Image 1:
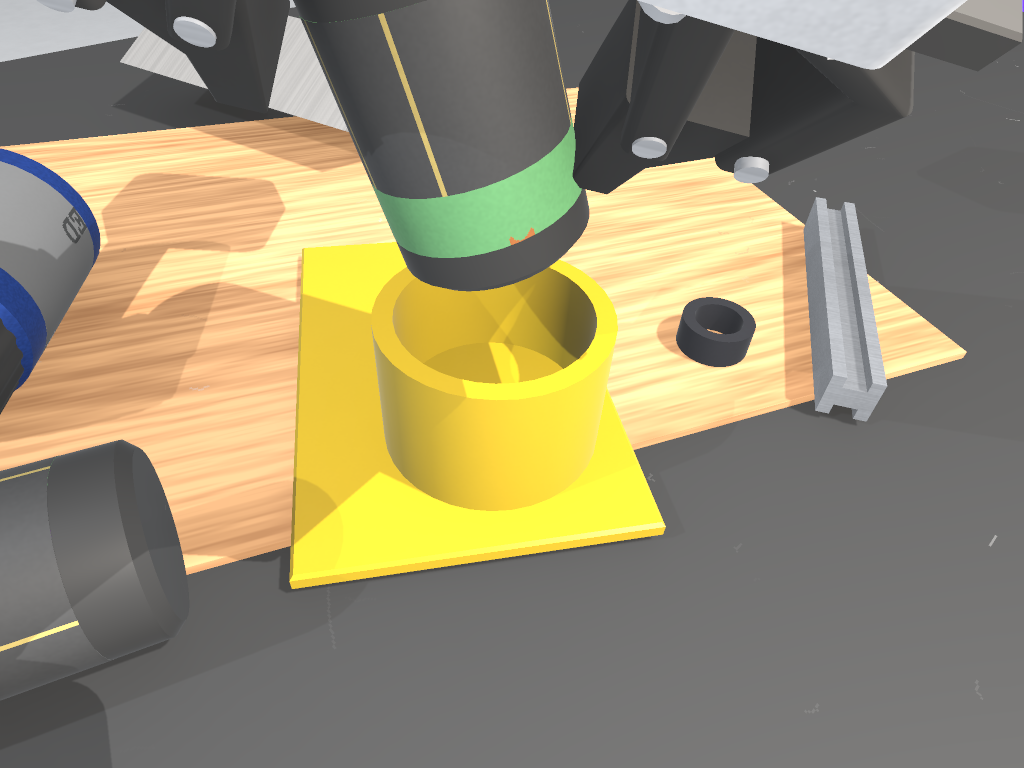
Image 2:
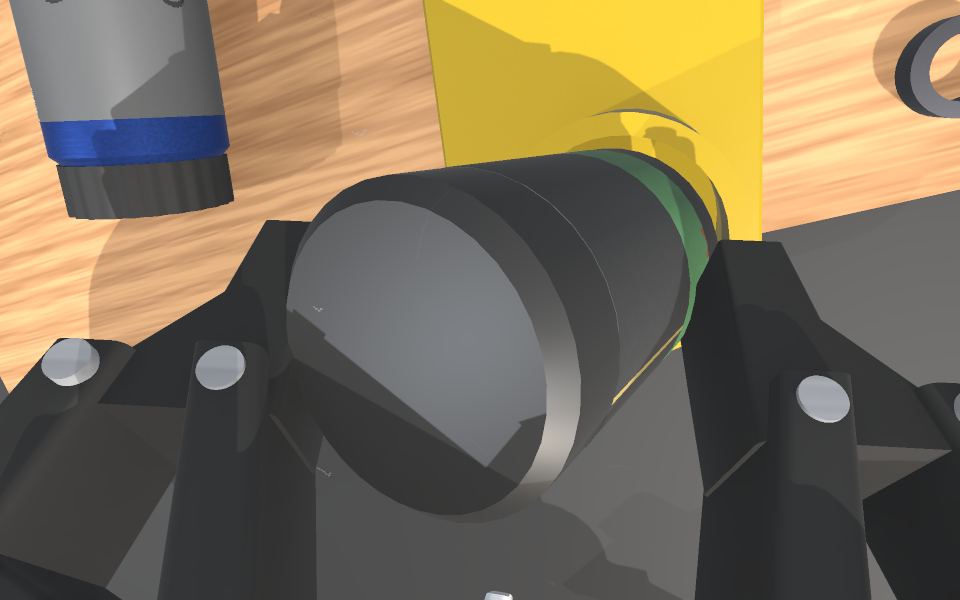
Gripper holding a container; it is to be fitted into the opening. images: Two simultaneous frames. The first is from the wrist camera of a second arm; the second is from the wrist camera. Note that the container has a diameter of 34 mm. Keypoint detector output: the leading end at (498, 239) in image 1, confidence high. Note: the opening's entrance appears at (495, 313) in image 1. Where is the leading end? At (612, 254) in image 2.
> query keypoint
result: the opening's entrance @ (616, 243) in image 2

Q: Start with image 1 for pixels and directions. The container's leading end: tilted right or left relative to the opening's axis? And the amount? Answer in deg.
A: 17 degrees right
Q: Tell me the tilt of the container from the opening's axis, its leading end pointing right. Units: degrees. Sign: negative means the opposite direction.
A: +17
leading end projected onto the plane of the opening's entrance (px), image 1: (495, 307)
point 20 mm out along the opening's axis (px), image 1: (498, 222)
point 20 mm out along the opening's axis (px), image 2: (609, 271)
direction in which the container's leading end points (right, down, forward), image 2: [0.53, -0.25, 0.81]
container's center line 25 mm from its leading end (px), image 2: (544, 289)
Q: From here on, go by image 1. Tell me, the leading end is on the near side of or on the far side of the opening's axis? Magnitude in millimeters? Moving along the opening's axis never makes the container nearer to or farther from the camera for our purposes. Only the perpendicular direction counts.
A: 1.7 mm to the far side
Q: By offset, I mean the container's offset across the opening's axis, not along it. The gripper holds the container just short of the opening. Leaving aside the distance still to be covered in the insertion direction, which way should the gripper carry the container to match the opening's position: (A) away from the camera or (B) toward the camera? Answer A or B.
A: B
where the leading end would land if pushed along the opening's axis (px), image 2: (617, 234)
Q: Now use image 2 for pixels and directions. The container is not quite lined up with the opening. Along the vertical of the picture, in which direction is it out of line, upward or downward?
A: Upward
